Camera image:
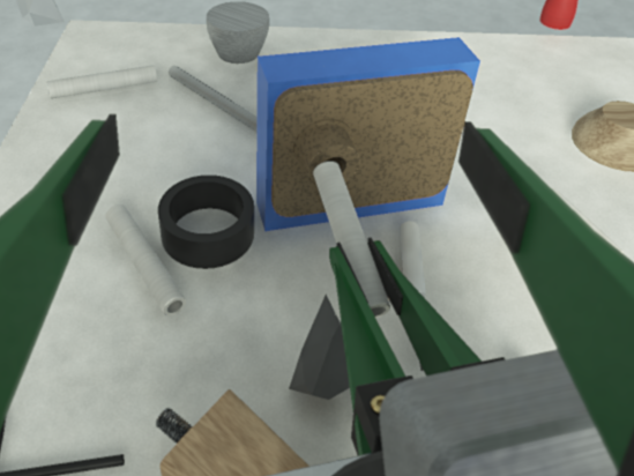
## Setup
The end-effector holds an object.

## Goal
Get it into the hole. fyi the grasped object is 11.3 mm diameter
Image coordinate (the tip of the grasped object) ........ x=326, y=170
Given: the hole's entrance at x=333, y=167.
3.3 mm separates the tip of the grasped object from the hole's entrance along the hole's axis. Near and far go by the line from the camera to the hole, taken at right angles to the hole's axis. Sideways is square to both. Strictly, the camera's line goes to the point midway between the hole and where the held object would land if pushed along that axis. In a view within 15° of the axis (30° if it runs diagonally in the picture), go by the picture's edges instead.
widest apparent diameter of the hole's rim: 27 px
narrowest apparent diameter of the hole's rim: 19 px
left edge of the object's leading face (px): x=313, y=175
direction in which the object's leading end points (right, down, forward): [-0.22, -0.74, 0.63]
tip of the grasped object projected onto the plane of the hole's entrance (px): x=324, y=165
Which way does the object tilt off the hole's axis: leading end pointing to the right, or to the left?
right
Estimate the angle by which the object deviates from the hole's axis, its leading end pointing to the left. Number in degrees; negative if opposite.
-3
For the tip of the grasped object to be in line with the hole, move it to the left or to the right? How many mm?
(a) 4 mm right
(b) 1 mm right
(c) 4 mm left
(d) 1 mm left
a
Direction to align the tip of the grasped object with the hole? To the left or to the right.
right
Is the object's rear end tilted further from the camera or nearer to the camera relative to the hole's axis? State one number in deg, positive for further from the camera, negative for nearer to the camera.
9
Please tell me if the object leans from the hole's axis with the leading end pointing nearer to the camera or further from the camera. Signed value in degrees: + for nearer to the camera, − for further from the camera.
9
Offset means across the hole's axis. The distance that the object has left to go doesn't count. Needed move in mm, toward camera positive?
-3 mm
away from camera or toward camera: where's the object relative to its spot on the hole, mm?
toward camera, 3 mm
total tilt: 9 degrees
